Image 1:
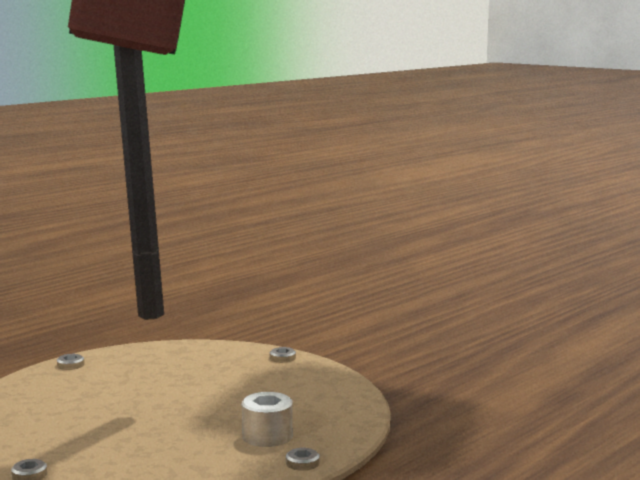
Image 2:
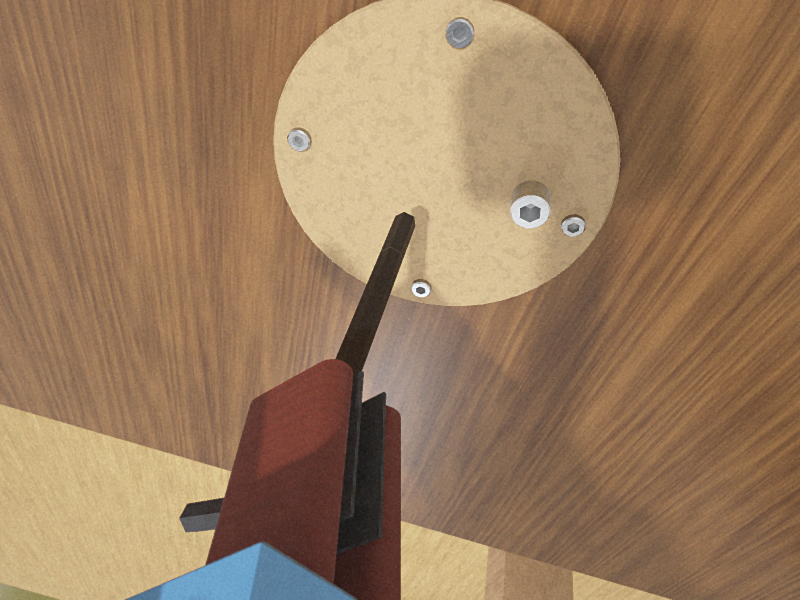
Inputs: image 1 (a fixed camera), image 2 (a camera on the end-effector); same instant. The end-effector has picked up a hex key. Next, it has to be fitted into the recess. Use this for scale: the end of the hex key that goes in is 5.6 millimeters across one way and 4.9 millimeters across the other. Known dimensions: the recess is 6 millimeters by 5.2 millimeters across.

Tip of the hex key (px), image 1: (151, 316)
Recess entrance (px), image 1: (267, 400)
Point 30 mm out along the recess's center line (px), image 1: (265, 256)
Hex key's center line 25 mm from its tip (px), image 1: (141, 202)
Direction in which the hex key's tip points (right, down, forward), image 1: [0.05, 0.97, 0.22]
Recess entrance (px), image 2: (530, 213)
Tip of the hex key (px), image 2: (405, 220)
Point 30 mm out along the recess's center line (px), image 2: (527, 288)
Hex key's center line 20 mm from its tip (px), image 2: (385, 271)
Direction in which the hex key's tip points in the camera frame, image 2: [0.23, -0.67, 0.70]
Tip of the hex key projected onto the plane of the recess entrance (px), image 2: (414, 194)
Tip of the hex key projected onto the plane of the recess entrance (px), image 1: (153, 370)
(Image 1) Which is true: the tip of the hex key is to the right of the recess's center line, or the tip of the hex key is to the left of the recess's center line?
Left
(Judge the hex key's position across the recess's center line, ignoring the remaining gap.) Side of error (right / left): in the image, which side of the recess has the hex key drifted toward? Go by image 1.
Left
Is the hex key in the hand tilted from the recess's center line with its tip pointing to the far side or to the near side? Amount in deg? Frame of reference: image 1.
Near side, 0.8°
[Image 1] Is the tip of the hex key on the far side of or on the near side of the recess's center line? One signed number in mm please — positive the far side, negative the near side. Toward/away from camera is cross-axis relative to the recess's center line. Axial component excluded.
+20.0
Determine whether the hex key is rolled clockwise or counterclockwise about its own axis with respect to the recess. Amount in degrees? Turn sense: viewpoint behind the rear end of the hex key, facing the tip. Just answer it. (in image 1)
0.0°
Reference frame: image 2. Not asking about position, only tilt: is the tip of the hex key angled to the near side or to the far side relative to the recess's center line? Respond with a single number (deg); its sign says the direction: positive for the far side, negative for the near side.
-1.2
